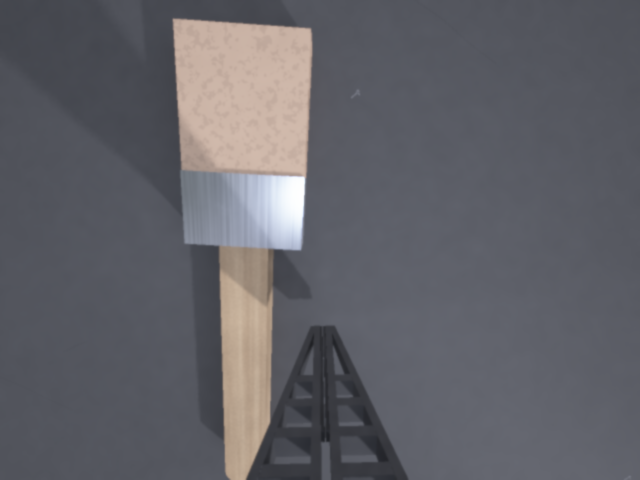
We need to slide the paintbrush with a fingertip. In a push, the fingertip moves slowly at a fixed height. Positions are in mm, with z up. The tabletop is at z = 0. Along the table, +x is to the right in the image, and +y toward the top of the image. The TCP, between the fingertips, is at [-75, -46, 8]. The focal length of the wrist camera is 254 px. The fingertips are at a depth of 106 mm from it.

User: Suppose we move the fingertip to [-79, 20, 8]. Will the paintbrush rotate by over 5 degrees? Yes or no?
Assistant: No

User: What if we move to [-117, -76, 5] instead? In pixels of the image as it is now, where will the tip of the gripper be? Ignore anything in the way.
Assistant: [231, 384]

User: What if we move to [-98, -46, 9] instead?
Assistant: [266, 331]

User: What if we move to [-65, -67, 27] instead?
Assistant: [349, 410]

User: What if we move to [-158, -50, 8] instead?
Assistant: [125, 337]

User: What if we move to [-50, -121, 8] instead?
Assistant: [374, 468]
